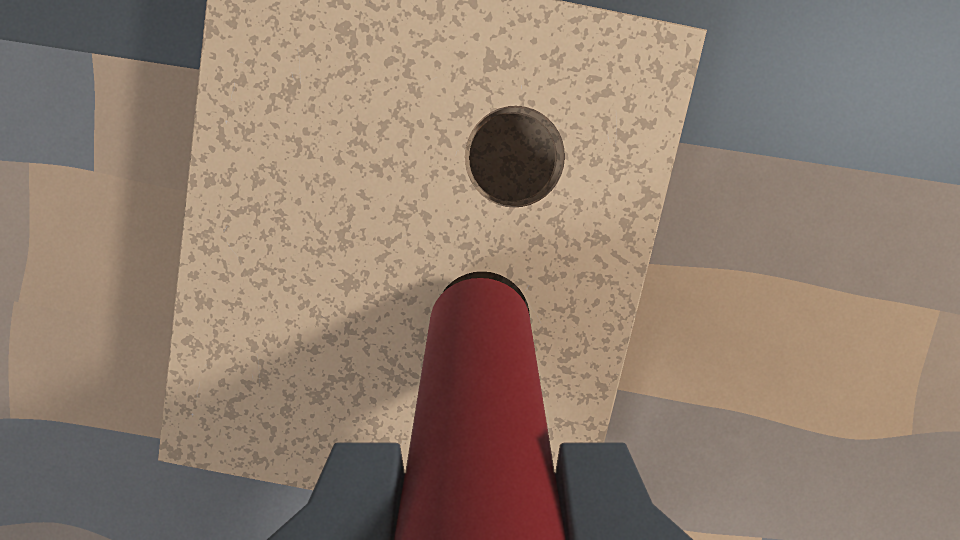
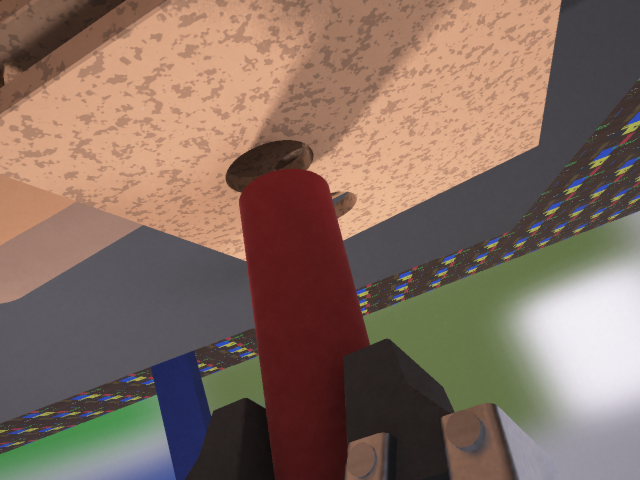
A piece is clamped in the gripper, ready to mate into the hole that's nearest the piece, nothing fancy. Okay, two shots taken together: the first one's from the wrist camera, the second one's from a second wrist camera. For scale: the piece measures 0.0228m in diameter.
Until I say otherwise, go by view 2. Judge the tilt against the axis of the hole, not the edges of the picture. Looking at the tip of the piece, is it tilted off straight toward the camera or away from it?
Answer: Away
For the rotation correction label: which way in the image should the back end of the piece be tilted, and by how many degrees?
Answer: Right, 7°
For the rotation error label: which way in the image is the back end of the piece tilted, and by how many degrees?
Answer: Left, 7°
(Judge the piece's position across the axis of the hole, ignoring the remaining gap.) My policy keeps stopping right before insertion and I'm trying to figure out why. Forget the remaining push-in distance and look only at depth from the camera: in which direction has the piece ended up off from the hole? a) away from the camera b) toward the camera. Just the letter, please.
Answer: a
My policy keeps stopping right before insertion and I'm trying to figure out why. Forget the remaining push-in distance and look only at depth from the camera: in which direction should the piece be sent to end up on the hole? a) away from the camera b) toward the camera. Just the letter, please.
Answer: b
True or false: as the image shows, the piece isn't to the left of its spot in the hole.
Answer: True
